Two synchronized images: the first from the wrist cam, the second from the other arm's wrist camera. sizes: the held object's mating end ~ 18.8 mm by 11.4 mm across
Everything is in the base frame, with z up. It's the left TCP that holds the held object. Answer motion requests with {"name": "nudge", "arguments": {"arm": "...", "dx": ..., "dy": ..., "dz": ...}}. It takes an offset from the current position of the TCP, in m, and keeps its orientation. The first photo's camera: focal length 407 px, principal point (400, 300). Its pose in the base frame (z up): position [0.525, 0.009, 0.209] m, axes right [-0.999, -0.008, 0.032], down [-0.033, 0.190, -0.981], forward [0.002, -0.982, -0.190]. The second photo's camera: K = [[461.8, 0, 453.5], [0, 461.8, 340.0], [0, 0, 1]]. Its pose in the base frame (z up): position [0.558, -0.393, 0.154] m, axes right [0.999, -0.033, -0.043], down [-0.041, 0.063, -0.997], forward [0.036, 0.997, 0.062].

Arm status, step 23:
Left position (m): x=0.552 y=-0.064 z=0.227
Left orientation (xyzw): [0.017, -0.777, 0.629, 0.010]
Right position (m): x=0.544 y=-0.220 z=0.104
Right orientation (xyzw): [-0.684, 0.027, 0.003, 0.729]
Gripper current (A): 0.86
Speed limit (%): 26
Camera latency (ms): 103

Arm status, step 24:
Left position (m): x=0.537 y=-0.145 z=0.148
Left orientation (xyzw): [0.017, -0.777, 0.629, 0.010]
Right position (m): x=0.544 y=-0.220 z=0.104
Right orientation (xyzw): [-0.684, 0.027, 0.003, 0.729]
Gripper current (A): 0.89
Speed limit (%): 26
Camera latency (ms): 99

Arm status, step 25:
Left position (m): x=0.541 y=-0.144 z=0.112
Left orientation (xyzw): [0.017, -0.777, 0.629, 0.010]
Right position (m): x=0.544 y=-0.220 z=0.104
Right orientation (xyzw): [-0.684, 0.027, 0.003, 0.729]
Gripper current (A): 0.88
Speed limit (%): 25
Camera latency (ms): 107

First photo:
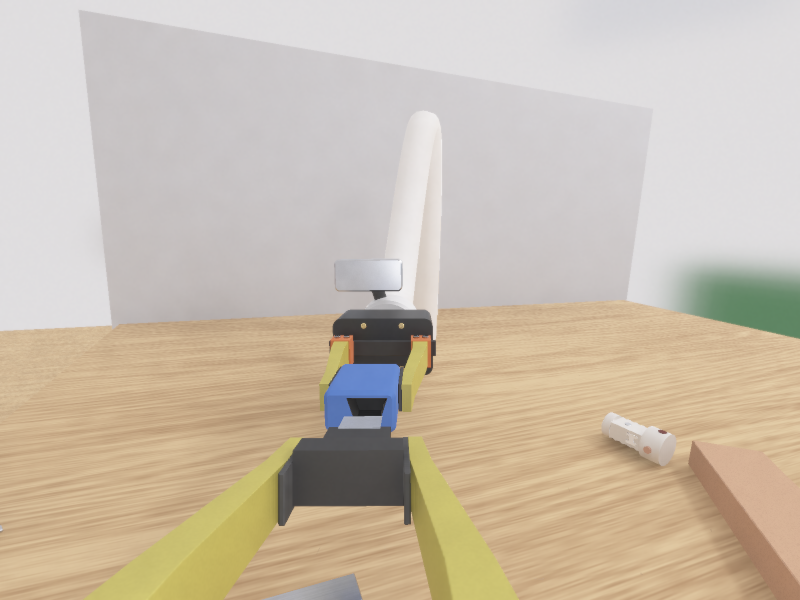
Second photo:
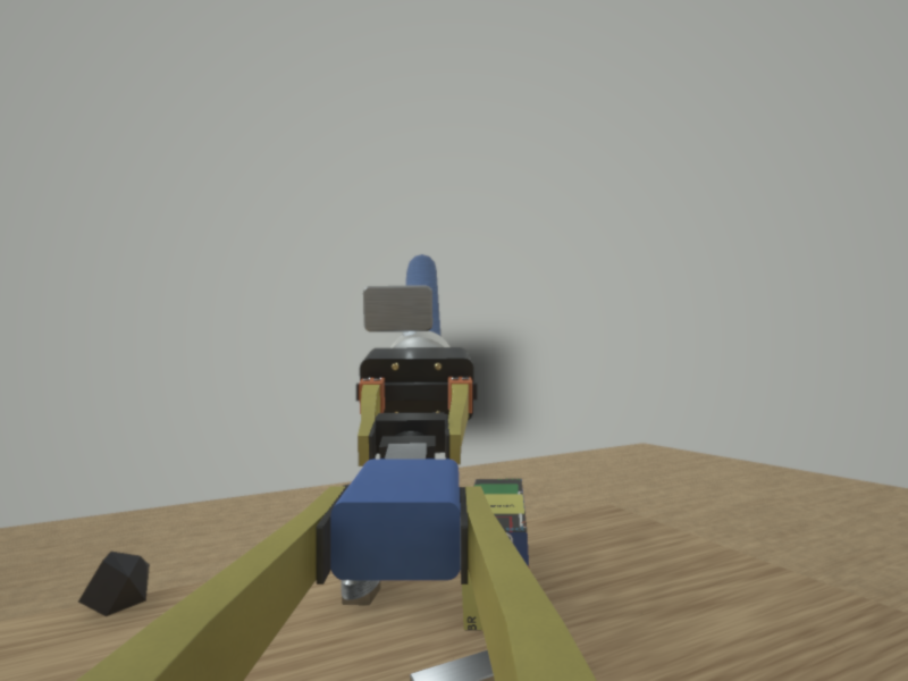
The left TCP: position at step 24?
x=0.537 y=-0.145 z=0.148
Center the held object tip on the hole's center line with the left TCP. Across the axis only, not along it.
{"name": "nudge", "arguments": {"arm": "left", "dx": 0.001, "dy": 0.000, "dz": 0.000}}
